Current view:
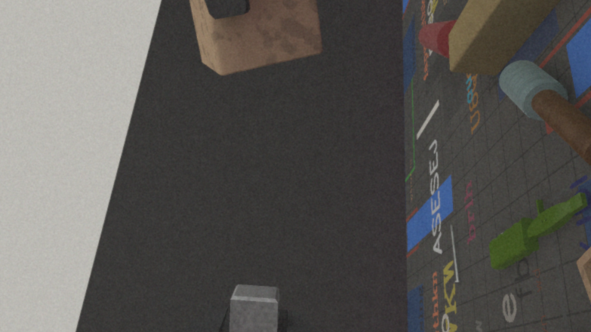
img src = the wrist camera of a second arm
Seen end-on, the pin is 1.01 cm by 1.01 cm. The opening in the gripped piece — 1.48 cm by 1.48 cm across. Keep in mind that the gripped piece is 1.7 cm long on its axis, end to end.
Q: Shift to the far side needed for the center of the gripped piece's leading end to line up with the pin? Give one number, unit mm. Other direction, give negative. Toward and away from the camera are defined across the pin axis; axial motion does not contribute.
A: +7
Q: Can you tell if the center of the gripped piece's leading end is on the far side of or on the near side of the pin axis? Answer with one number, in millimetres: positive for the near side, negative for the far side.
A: +7
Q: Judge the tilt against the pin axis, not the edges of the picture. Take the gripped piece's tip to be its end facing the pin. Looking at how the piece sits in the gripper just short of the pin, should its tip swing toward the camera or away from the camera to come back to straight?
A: Its tip should swing 20° toward the camera.
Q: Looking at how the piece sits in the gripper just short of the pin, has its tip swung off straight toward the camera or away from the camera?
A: Its tip has swung 20° away from the camera.
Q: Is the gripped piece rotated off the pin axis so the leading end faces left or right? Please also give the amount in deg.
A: 12° right
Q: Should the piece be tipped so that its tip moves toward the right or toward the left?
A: Its tip should move toward the left.
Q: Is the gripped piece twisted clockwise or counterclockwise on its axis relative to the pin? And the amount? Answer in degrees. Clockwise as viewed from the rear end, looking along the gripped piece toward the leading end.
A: 19° counterclockwise
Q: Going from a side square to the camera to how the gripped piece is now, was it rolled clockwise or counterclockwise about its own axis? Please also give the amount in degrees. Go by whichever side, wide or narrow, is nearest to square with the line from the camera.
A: 15° counterclockwise
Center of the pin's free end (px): (256, 291)
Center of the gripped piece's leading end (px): (258, 58)
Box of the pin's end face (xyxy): [233, 284, 276, 298]
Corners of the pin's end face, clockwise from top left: (238, 284), (276, 287), (275, 298), (233, 295)
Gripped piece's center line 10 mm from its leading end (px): (250, 10)
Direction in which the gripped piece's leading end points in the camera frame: [0.18, 0.94, 0.30]
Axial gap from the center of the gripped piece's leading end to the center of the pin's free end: 51 mm
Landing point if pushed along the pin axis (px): (249, 300)
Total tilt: 23°
